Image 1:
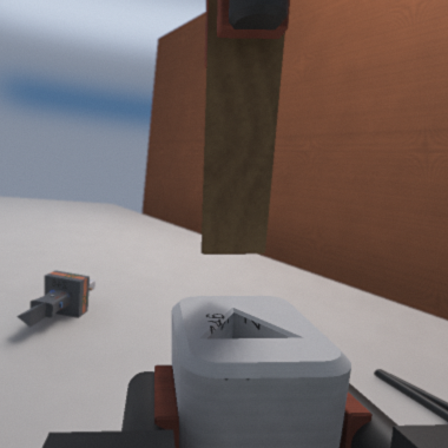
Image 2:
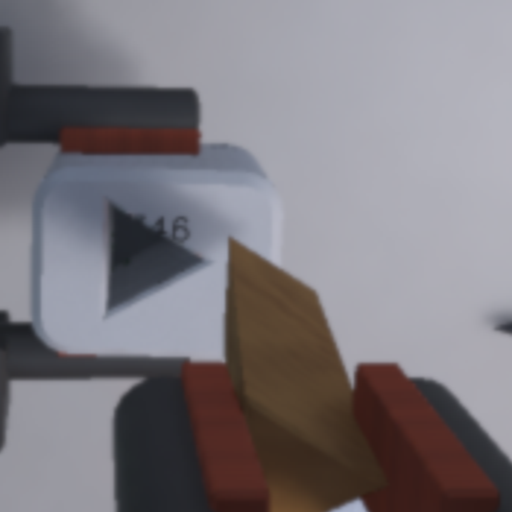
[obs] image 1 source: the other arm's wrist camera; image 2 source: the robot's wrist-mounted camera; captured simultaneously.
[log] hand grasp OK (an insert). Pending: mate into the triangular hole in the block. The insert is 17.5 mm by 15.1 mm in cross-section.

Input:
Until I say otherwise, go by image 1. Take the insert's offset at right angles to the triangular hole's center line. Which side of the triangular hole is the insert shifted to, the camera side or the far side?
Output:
The far side, 19 mm.
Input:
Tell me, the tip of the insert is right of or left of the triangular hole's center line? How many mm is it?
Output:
left, 5 mm
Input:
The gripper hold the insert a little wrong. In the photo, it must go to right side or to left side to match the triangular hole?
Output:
Right side
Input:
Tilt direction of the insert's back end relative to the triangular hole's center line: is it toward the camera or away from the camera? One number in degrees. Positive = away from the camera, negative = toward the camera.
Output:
-3.5
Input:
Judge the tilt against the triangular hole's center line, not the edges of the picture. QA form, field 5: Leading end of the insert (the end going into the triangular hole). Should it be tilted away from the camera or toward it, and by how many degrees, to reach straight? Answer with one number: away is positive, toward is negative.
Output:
-3.5°
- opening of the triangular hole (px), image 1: (244, 326)
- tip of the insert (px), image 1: (229, 250)
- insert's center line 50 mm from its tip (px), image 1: (241, 46)
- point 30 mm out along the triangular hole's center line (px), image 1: (252, 200)
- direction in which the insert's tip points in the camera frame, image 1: [0.00, 0.94, 0.34]
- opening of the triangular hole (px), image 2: (139, 260)
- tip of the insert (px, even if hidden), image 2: (255, 286)
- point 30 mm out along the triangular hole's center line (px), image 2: (138, 316)
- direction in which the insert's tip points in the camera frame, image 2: [0.05, -0.15, 0.99]
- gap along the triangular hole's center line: 15 mm
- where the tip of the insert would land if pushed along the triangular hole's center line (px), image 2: (246, 260)
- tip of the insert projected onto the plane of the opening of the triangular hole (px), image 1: (227, 300)
